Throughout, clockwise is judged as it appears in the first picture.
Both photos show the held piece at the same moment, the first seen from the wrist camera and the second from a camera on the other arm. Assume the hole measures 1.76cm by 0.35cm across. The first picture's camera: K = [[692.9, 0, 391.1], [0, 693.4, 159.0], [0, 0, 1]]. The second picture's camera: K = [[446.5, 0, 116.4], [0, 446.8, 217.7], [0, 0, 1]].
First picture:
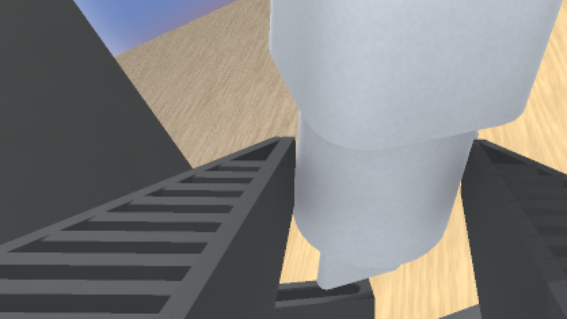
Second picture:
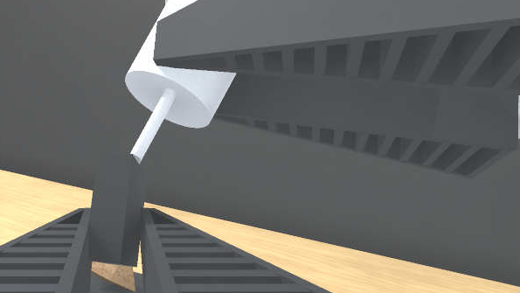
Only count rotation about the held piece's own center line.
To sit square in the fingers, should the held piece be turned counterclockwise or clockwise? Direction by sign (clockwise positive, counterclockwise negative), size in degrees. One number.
24.6
